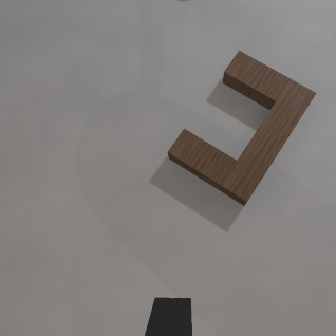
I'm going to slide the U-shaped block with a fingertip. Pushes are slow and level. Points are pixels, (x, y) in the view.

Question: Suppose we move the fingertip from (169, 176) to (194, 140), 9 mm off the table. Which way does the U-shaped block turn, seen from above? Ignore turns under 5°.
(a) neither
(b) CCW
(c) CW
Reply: c
